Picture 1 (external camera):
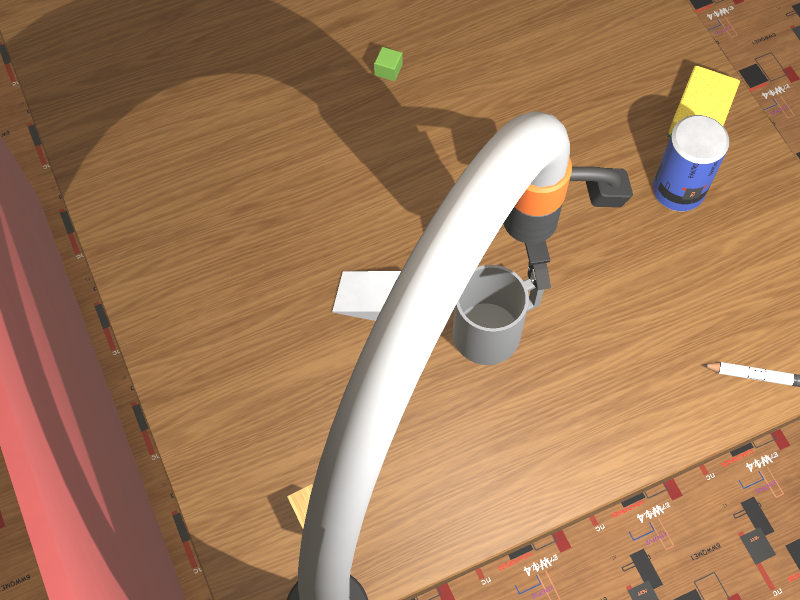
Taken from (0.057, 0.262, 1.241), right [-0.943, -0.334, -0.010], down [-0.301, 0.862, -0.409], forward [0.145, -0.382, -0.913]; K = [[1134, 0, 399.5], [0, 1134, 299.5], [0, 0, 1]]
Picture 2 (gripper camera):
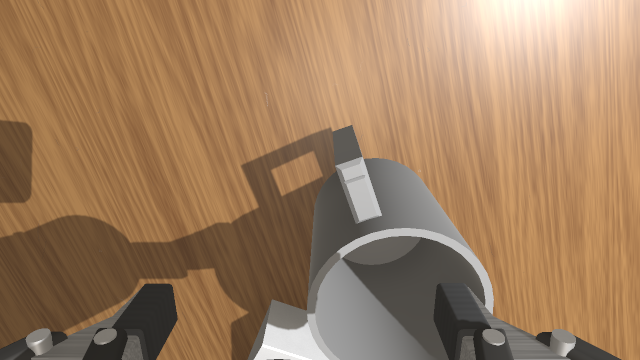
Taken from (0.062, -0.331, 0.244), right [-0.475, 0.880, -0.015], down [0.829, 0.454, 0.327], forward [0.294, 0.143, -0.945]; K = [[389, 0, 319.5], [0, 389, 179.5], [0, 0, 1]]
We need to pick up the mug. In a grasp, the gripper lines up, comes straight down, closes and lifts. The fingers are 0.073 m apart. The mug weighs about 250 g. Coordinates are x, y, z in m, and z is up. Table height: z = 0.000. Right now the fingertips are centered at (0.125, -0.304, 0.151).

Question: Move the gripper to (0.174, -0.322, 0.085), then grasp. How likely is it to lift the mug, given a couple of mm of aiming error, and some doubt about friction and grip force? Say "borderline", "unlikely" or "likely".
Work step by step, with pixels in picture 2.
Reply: Open fingertips: (153, 274) and (306, 274)
Their height above the table: 0.085 m
Way in: a finger hits the mug at (320, 284).
Answer: unlikely

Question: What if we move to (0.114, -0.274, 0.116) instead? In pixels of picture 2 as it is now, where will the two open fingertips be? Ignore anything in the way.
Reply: (295, 253) and (493, 252)

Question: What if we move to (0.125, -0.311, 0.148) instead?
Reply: (155, 283) and (408, 283)

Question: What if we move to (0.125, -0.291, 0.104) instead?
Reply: (248, 242) and (430, 241)

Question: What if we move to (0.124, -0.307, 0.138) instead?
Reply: (182, 267) and (416, 267)
